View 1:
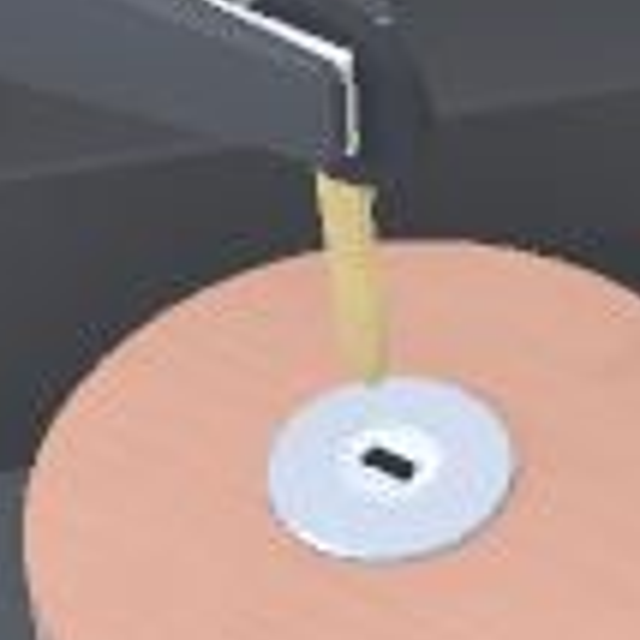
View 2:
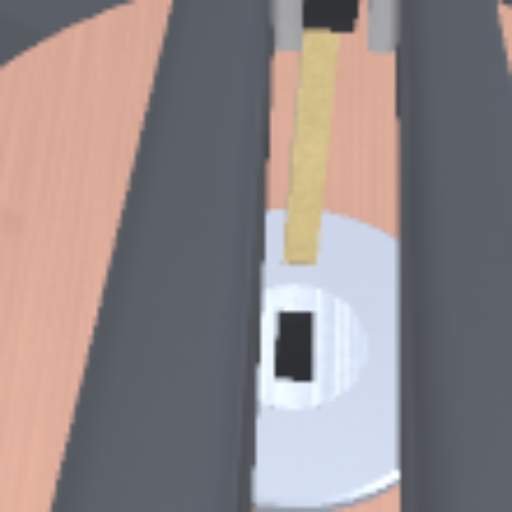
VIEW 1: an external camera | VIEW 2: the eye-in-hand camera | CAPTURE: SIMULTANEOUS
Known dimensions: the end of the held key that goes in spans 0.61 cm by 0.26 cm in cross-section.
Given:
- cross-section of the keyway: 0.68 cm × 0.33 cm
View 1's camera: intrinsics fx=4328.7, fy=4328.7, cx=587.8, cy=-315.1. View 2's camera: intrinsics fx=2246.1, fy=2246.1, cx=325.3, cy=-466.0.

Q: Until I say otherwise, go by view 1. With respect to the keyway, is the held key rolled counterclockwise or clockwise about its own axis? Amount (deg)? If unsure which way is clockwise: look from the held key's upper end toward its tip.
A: 0 degrees
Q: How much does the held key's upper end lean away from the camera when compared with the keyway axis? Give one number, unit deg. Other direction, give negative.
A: -1
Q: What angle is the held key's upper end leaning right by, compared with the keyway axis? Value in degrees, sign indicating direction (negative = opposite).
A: -2
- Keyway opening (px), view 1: (389, 463)
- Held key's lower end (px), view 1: (374, 379)
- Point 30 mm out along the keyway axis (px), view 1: (371, 271)
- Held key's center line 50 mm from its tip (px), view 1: (326, 48)
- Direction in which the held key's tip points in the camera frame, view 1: [0.07, 0.80, 0.59]
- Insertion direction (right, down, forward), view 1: [0.04, 0.82, 0.58]
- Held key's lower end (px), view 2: (298, 255)
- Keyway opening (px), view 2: (294, 345)
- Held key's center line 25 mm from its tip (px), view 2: (319, 42)
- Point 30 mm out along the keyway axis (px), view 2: (303, 101)
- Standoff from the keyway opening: 13 mm
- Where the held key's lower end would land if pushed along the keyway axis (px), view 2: (295, 355)
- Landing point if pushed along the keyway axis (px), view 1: (382, 461)
